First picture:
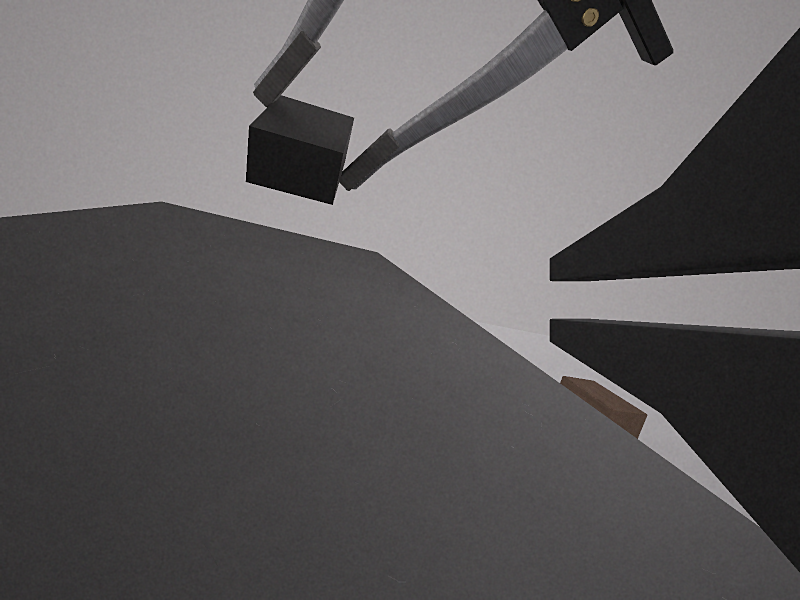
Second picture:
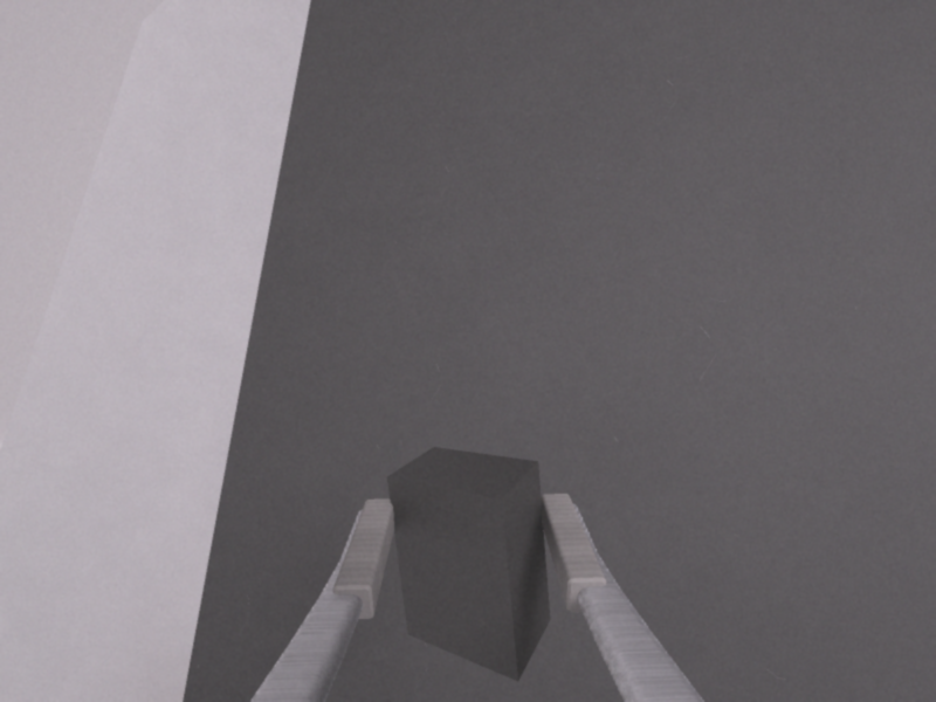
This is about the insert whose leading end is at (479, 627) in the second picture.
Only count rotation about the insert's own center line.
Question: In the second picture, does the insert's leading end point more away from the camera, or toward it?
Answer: away

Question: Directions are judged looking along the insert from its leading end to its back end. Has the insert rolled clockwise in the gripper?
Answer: no

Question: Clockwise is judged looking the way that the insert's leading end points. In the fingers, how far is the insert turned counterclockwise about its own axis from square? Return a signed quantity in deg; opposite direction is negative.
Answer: -32
